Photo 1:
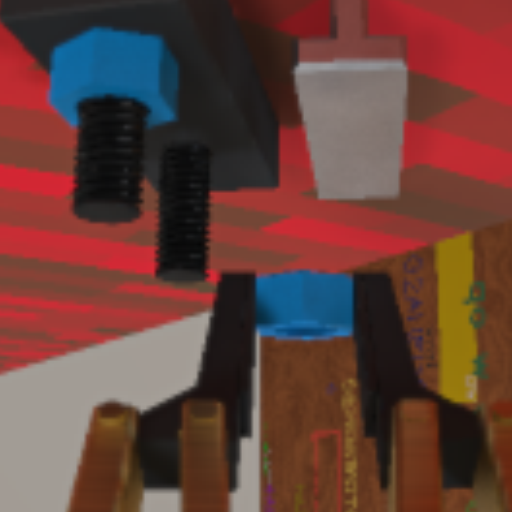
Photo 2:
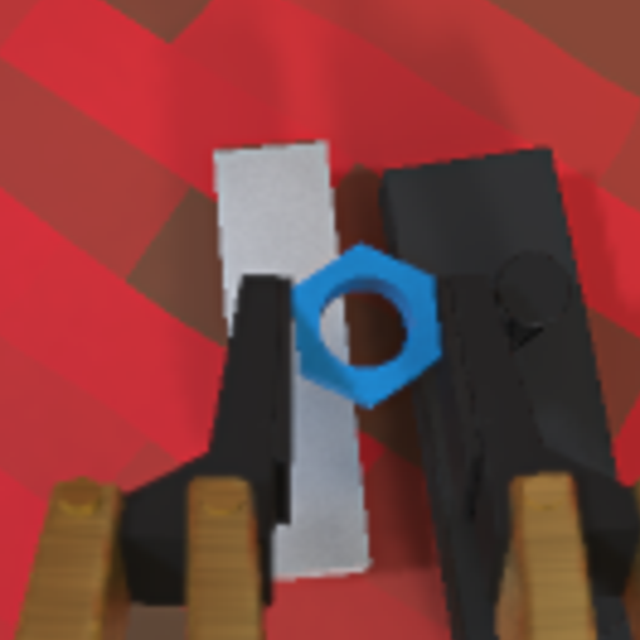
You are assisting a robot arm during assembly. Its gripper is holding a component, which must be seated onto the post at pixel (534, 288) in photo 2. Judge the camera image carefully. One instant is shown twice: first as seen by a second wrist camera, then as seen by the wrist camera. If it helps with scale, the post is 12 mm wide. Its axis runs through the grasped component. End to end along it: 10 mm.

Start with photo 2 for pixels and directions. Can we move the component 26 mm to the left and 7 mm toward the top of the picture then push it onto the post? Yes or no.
No. That move goes the wrong way. Shift the component 26 mm to the right and 7 mm toward the top of the picture. Then slide it straight on.
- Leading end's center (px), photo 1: (304, 281)
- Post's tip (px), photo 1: (182, 277)
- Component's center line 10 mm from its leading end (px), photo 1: (305, 330)
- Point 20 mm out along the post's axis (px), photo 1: (180, 371)
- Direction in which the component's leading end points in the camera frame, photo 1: [0.00, -0.98, 0.21]
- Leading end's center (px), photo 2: (362, 333)
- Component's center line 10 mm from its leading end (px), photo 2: (366, 322)
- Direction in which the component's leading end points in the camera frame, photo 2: [0.00, 0.34, 0.94]
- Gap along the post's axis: 2 mm
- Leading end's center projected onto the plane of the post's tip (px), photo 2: (361, 335)
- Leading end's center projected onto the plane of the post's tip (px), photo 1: (304, 270)
